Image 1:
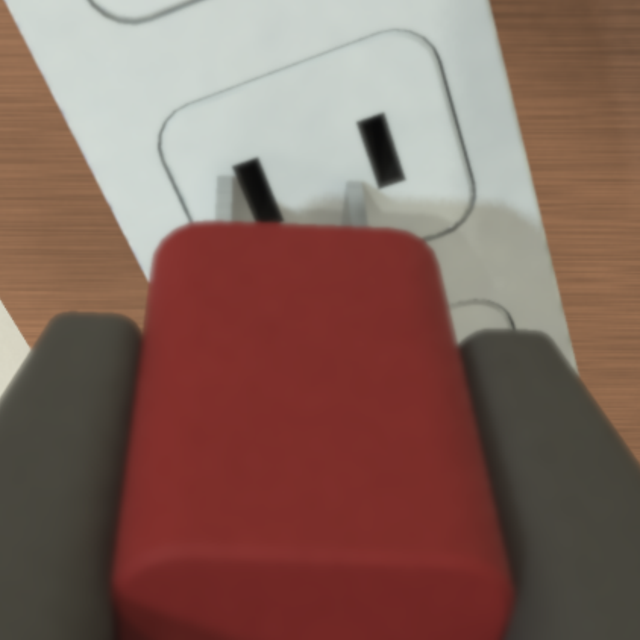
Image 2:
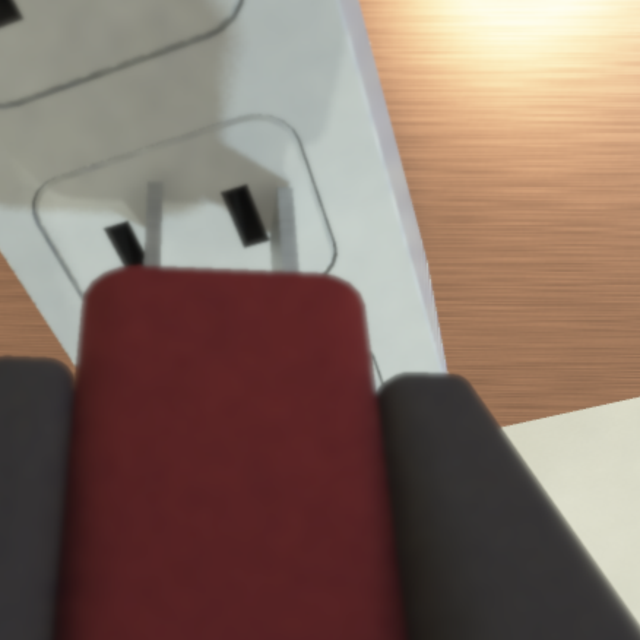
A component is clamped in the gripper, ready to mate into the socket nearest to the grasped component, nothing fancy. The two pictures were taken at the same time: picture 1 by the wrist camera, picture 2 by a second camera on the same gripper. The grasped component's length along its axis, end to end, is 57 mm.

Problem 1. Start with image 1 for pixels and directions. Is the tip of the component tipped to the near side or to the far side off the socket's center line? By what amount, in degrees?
0°
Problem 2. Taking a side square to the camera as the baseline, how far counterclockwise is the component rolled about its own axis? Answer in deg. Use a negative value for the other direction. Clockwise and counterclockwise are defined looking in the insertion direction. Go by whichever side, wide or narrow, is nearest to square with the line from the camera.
-6
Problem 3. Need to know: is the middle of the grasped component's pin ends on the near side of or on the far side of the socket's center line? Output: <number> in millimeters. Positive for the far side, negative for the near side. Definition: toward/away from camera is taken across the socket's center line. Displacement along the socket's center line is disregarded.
3.2
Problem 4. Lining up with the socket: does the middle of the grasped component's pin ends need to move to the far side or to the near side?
Near side
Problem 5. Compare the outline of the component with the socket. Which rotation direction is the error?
Clockwise
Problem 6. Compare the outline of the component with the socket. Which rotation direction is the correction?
Counterclockwise
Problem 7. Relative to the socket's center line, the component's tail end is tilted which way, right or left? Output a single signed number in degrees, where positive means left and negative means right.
0
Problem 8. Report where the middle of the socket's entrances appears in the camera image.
[319, 173]
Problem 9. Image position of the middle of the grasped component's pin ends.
[286, 205]
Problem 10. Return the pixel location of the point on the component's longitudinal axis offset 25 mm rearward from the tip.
[293, 352]
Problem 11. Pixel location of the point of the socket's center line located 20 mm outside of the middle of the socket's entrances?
[329, 284]
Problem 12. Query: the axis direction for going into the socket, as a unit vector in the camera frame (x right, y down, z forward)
[0.02, -0.66, 0.75]
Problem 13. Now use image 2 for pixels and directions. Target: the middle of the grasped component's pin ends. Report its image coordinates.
[217, 208]
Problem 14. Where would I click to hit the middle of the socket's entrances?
[186, 234]
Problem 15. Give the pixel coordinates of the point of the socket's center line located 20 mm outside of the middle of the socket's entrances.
[185, 376]
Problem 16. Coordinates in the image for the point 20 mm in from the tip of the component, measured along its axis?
[219, 351]
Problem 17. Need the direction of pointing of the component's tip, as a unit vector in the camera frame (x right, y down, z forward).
[0.03, -0.80, 0.60]
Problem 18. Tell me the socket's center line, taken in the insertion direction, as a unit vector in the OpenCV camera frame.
[0.03, -0.80, 0.60]
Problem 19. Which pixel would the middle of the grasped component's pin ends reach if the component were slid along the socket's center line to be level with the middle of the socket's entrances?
[217, 207]
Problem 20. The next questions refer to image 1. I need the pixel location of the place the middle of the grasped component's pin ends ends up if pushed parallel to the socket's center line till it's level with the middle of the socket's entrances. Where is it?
[286, 205]
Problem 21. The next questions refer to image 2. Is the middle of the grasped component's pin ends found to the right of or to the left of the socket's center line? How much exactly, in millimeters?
Right, 3.1 mm
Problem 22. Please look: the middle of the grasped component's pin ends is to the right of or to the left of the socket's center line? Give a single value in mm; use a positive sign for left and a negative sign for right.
-3.1
